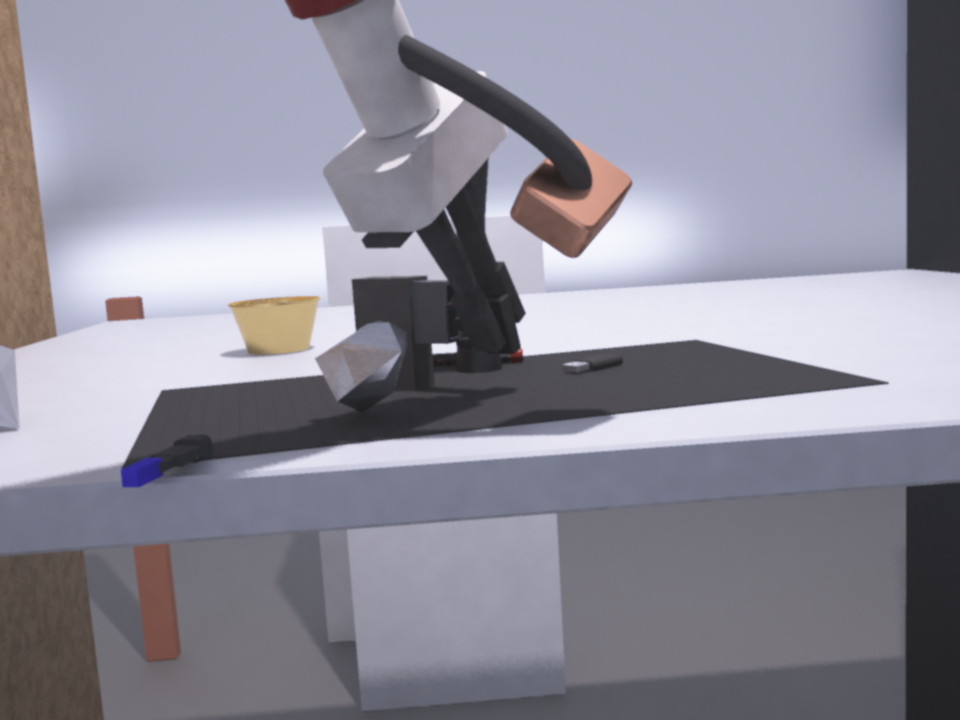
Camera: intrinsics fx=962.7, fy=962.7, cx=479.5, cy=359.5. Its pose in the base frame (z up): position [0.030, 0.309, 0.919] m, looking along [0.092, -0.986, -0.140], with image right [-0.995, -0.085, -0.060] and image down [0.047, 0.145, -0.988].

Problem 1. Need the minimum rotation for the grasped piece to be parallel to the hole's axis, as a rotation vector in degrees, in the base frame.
[0, 0, 0]
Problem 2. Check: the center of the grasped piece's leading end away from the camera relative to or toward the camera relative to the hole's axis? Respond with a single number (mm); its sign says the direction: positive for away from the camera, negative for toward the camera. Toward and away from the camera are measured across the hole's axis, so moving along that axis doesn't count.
1.1
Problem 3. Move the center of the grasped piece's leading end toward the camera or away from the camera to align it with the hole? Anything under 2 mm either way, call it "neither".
neither
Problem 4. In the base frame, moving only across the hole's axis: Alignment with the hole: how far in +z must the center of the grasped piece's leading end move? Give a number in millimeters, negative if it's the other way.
7.2
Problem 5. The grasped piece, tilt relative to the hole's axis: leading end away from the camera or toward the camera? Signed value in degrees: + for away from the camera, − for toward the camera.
0
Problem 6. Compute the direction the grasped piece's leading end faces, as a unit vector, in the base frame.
[0.86, -0.52, 0.00]
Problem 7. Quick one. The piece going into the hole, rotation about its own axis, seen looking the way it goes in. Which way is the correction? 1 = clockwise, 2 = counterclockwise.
1
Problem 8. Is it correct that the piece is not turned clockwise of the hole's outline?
Yes
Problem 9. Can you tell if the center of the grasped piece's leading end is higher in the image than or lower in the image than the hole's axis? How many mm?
lower, 7.1 mm
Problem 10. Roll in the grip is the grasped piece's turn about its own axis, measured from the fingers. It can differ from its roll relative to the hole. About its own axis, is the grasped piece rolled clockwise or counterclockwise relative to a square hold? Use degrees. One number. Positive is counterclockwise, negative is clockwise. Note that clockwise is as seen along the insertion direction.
-16
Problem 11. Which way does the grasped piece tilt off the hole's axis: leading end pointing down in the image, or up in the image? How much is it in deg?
0 degrees
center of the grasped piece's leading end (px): [454, 323]
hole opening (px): [452, 311]
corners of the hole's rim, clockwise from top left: [446, 285], [455, 284], [458, 337], [449, 339]
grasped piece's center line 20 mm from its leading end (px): [481, 324]
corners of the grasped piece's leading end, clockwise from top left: [445, 304], [452, 300], [463, 342], [456, 347]
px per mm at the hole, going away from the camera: 1.0
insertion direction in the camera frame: [-0.81, -0.03, 0.59]
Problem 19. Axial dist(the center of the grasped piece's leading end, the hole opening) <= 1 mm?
yes
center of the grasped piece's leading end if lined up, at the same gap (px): [453, 311]
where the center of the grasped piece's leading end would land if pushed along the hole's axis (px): [453, 323]
